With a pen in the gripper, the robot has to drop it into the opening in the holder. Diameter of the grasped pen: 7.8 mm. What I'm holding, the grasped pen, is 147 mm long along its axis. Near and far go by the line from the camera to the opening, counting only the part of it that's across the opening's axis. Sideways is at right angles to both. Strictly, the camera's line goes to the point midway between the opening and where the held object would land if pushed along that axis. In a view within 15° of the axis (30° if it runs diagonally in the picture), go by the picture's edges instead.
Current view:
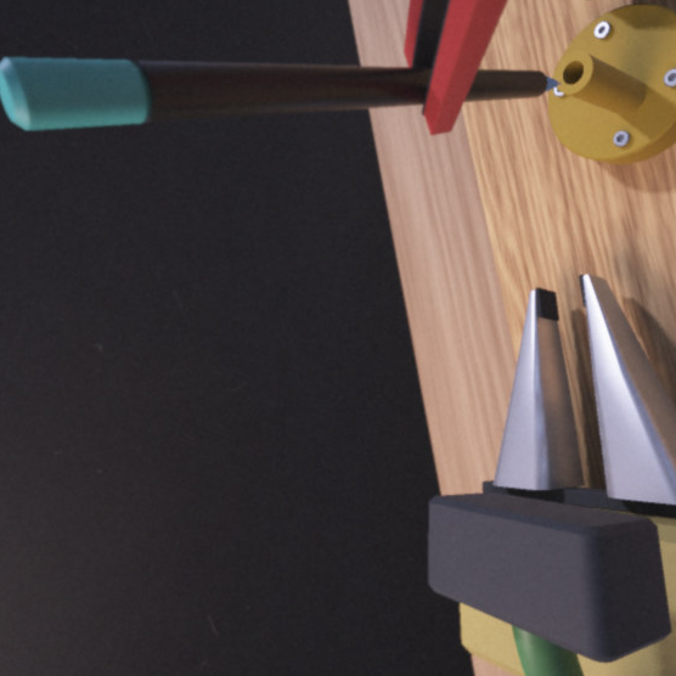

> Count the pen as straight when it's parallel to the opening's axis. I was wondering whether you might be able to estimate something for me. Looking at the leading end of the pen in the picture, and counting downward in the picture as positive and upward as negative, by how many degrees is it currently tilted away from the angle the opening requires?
-8.3°
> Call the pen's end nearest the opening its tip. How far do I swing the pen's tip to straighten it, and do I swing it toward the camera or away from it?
13.0°, toward the camera
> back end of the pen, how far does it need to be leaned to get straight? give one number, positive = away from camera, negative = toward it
+13.0°
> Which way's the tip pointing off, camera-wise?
Away from the camera.
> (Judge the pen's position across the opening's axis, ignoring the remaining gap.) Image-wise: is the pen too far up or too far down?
Too far down
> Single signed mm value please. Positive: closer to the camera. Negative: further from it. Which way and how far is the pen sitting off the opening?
10
